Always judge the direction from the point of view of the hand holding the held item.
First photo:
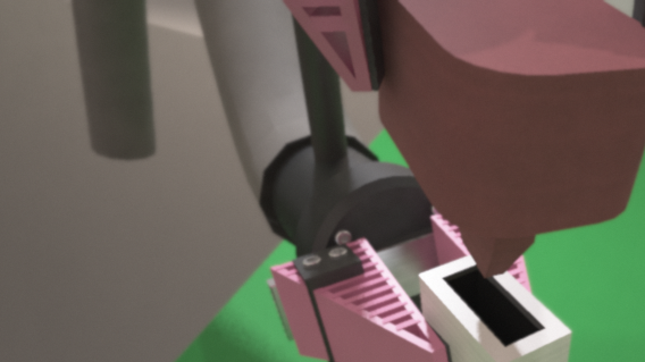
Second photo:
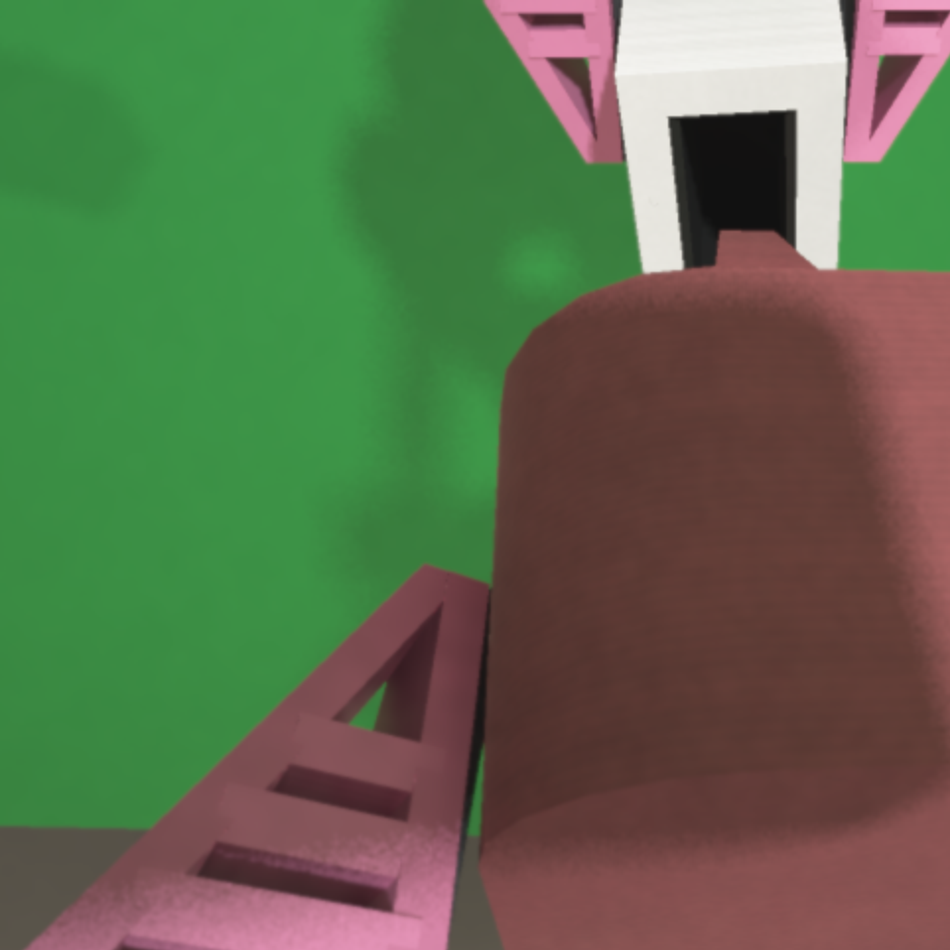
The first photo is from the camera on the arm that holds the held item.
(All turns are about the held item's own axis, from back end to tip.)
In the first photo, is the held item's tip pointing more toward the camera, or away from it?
away
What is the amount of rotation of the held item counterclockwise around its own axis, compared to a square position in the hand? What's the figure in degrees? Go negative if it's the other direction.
25
